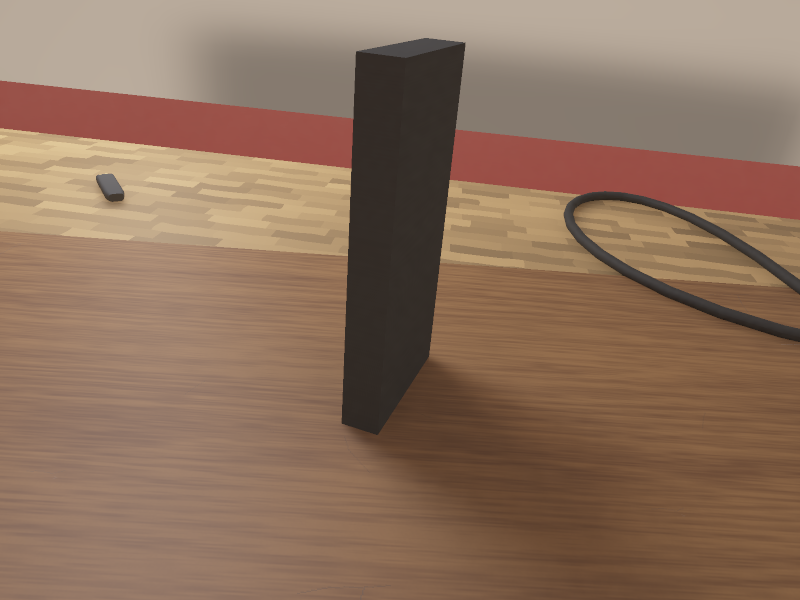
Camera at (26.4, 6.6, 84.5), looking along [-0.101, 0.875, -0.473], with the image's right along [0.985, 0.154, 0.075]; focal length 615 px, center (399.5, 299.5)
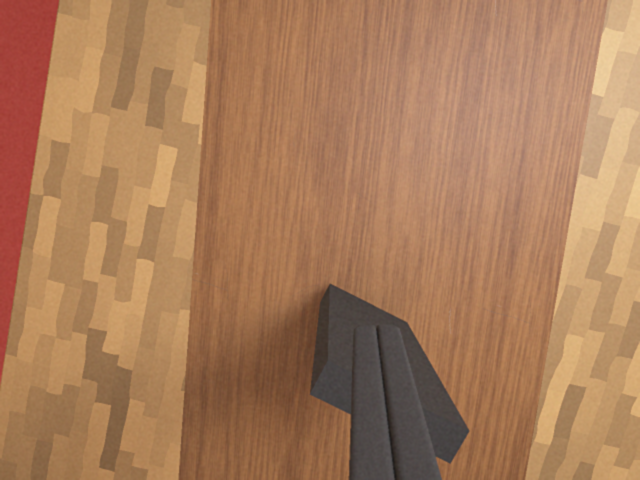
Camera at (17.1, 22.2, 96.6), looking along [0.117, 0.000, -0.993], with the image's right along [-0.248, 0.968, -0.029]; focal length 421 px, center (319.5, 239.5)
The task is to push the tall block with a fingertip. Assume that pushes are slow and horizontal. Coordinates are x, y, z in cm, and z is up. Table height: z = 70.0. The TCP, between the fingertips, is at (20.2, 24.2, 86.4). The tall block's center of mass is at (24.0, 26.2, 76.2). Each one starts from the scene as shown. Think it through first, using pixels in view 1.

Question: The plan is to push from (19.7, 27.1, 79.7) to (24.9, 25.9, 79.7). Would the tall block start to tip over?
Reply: Center of mass: (401, 240)
Path: (288, 119) to (437, 144)
The push is 9.7 cm up, and the edge of the base is 0.7 cm past the center of mass.
Tipping takes table friction over about 0.1, and most tables have more.
Answer: Yes.

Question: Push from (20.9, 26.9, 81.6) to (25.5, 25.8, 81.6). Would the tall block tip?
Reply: Center of mass: (401, 240)
Path: (322, 65) to (462, 85)
The push is 11.6 cm up, and the edge of the base is 0.7 cm past the center of mass.
Tipping takes table friction over about 0.1, and most tables have more.
Answer: Yes.
